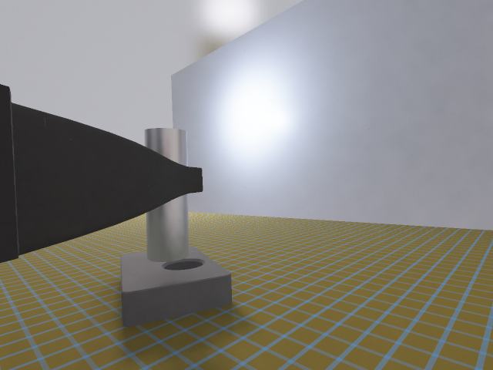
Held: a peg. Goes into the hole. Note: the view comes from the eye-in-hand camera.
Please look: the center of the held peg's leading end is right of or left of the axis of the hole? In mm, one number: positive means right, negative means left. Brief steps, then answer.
Leading end at x=168, y=255, hole at x=183, y=263
Gap along the axis ≈ 11.1 mm
Pushed straight in, it lands at x=169, y=276
Its miss has a component of 15.2 px left
Scale that way ≈ 1.79 px/mm
Offset = 15.2 / 1.79 = 8.5 mm
=> -8.5
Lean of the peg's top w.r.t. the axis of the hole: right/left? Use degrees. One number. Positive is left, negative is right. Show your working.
Leading end at x=168, y=255
50 mm back along its center line: x=166, y=162
If it were straight, that would be at x=164, y=162
The difference has a component of 1.9 px right
At about 1.95 px/mm, that's 1.9 / 1.95 = 1.0 mm
Its top leans asin(1.0 / 50) = 1° that way, so its leading end points left
=> -1
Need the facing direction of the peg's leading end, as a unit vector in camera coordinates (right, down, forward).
[0.01, 1.00, 0.04]
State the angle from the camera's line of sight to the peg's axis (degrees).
74°
